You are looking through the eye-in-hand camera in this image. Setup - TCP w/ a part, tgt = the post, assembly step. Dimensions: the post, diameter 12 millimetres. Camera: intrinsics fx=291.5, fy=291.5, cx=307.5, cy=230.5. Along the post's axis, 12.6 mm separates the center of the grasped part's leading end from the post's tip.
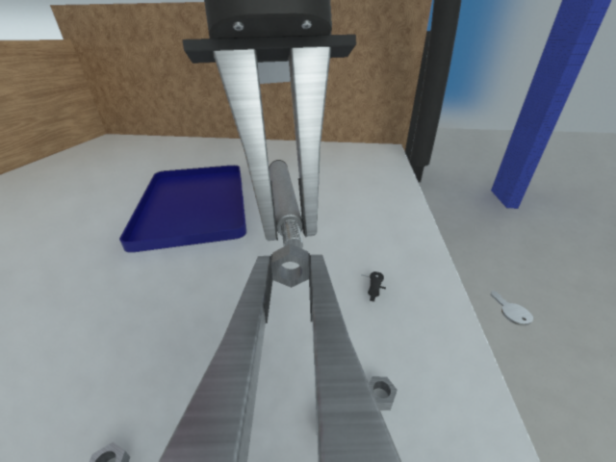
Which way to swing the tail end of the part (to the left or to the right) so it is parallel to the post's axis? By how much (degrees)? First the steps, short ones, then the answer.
Leading end at (290,260)
10 mm back along its center line: (290,271)
If it were straight, that would be at (293,271)
The difference has a component of 2.4 px to the left
At about 1.92 px/mm, that's 2.4 / 1.92 = 1.2 mm
Its tail end leans asin(1.2 / 10) = 7° that way, so its leading end points to the right
Answer: right, 7°
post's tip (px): (293,246)
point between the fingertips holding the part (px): (290,262)
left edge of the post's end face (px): (284,247)
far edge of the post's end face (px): (295,253)
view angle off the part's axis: 36°
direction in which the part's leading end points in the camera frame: [-0.02, -0.51, 0.86]
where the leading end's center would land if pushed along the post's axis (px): (288,246)
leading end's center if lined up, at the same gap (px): (296,259)
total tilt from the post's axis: 8°
